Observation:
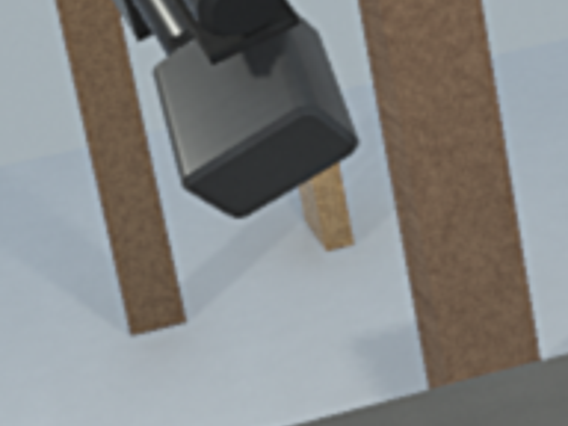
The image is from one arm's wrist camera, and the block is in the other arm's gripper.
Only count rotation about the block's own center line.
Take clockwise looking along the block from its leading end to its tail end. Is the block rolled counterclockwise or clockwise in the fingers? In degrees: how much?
counterclockwise, 26°
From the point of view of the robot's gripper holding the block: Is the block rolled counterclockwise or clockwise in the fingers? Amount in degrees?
clockwise, 26°
